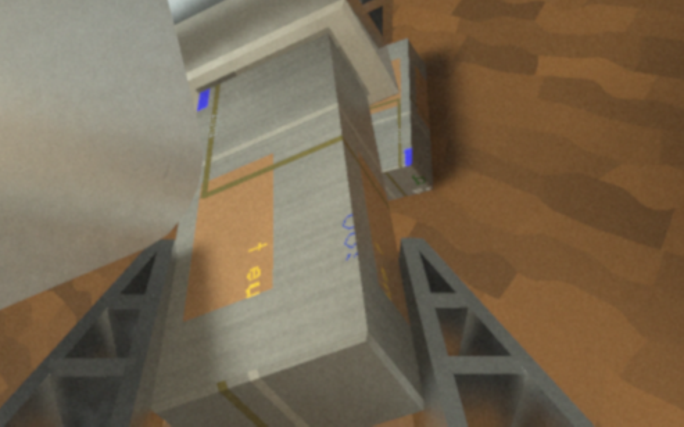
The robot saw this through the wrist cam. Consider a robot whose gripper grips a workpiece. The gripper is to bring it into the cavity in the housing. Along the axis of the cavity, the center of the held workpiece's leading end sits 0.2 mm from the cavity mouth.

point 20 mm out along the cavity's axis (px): (284, 149)
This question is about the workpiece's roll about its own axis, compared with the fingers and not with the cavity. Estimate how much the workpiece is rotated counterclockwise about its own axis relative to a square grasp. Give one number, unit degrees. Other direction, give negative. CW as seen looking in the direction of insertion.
+29
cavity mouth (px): (283, 91)
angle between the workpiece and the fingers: 2°
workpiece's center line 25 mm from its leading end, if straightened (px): (285, 166)
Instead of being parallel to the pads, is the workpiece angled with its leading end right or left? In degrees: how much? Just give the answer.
1° left
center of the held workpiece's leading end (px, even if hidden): (283, 92)
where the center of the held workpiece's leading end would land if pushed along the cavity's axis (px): (283, 92)
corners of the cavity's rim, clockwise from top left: (195, 89), (329, 26), (370, 94), (242, 149)
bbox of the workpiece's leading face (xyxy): [204, 35, 362, 144]
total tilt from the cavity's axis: 0°
